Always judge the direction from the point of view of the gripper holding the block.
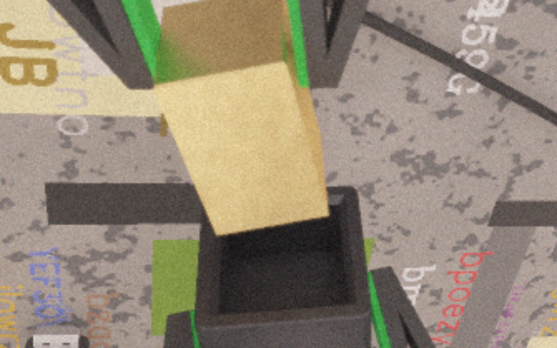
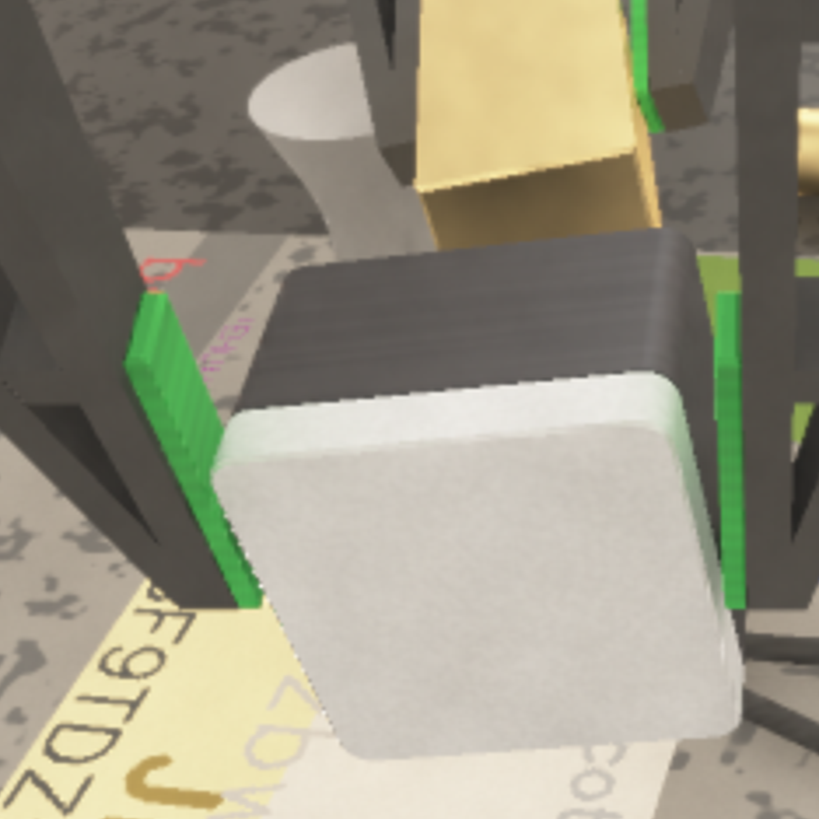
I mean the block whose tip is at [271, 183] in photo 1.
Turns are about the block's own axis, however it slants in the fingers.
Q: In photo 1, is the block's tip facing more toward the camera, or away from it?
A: away
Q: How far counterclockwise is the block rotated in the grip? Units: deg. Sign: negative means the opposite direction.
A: 6
